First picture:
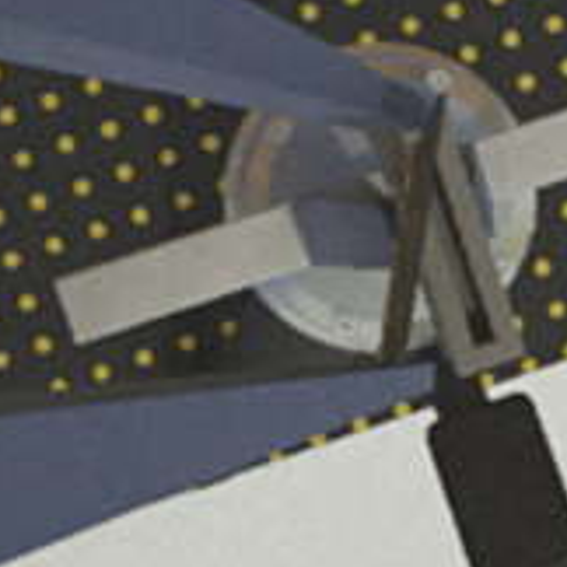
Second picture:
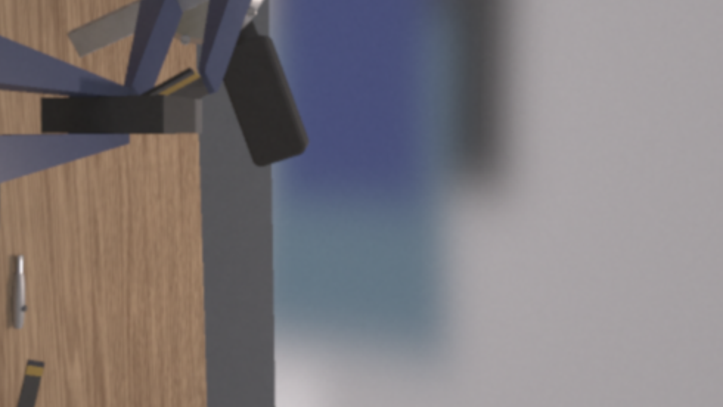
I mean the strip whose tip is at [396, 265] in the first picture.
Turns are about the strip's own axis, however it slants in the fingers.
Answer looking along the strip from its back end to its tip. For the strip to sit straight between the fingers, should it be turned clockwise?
No

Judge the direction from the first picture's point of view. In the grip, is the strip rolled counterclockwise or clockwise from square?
Clockwise

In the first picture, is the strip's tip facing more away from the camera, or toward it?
Away

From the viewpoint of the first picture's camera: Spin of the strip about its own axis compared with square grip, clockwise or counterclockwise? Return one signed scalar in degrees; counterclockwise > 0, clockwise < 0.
-8

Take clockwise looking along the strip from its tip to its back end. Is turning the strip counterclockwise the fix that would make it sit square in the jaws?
No
